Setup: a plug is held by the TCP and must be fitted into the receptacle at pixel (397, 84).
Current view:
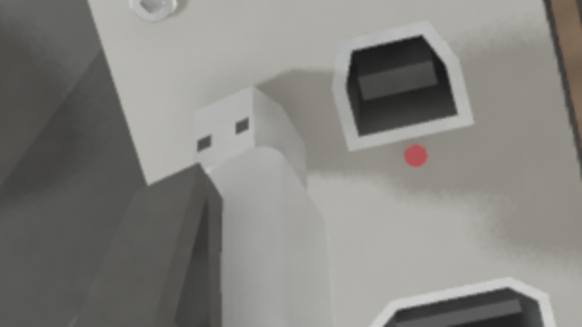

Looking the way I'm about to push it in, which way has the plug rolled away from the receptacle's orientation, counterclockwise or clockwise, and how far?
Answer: Counterclockwise, 13°.
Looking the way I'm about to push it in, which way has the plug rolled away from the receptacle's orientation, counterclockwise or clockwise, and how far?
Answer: Counterclockwise, 13°.
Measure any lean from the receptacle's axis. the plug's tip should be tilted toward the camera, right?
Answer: no
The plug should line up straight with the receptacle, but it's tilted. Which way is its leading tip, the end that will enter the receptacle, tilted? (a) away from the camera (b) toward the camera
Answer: b
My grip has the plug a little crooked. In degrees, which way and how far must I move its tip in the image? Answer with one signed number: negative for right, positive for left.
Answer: -4°
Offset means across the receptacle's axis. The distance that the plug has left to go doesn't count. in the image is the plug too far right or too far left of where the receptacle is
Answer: too far left
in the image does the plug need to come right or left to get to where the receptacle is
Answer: right
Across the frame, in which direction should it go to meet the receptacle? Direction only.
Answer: right
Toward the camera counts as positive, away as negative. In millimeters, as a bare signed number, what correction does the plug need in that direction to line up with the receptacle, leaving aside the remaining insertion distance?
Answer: 3.8
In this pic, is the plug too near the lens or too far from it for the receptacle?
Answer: Too far
